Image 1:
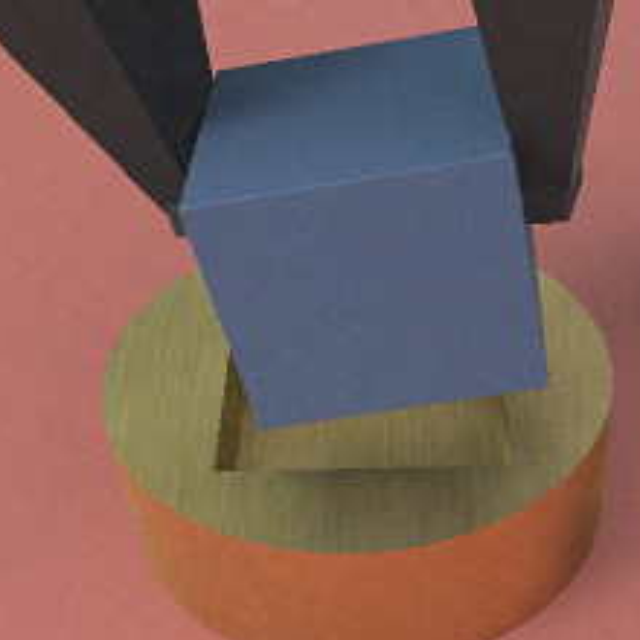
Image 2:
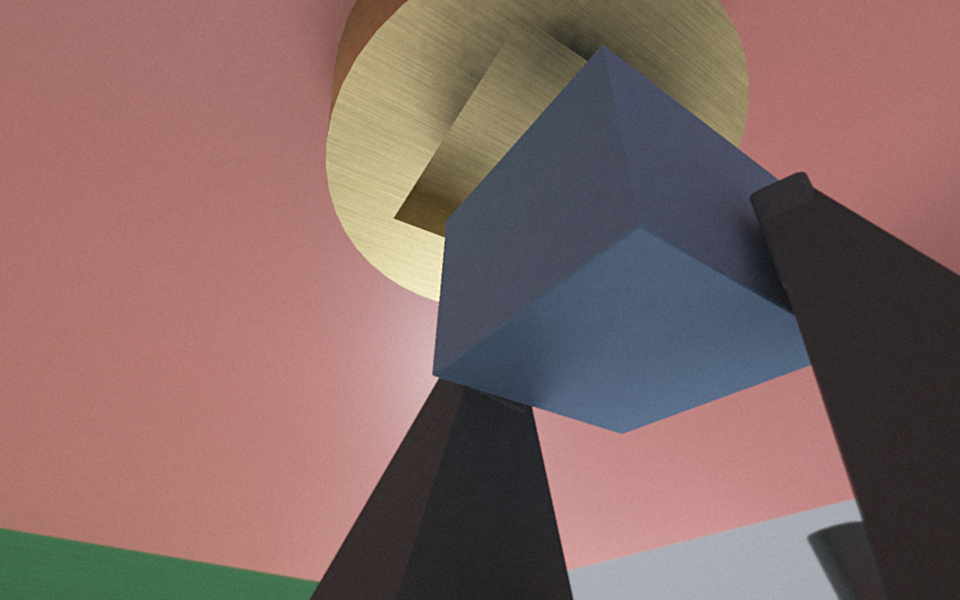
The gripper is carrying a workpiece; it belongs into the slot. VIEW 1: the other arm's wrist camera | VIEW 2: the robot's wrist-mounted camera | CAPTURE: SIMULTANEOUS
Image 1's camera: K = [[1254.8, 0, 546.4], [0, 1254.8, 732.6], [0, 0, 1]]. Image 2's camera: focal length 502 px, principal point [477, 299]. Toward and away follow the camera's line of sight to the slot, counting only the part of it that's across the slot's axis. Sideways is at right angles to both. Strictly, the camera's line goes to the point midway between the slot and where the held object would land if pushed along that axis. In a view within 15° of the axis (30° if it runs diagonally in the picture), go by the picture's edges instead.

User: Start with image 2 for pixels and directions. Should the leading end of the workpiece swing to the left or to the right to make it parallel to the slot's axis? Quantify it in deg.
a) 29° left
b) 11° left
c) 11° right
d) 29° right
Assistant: b
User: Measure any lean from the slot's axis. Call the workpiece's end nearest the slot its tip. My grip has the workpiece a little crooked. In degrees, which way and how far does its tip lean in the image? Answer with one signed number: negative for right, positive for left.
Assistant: -11°
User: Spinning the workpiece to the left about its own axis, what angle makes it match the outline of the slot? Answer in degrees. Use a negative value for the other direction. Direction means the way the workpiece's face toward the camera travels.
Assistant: 0
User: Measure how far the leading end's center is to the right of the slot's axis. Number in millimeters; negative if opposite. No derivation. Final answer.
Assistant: 9
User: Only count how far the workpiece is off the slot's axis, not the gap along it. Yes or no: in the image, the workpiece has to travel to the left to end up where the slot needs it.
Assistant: Yes
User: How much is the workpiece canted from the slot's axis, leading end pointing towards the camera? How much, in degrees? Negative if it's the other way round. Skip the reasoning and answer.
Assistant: 1
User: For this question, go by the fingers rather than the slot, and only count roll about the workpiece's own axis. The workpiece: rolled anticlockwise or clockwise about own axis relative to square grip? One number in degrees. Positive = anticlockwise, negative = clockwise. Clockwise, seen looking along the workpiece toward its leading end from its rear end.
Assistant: 14
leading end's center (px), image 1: [406, 329]
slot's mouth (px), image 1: [365, 373]
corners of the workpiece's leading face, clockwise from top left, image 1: [283, 280], [533, 239], [549, 387], [261, 431]
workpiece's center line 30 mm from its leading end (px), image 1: [358, 140]
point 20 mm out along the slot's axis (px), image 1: [354, 268]
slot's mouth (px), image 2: [543, 179]
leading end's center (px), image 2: [602, 200]
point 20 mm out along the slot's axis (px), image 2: [567, 246]
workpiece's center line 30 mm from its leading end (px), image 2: [624, 338]
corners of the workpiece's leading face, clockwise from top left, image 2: [602, 43], [779, 179], [603, 293], [446, 219]
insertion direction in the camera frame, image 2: [-0.13, -0.76, 0.63]
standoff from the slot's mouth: 12 mm
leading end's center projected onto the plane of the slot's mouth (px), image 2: [585, 162]
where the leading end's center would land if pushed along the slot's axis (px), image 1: [410, 392]
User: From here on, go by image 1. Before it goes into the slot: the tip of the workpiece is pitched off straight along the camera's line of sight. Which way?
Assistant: Toward the lens
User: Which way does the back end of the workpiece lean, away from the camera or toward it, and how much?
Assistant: Away from the camera, 6 degrees.
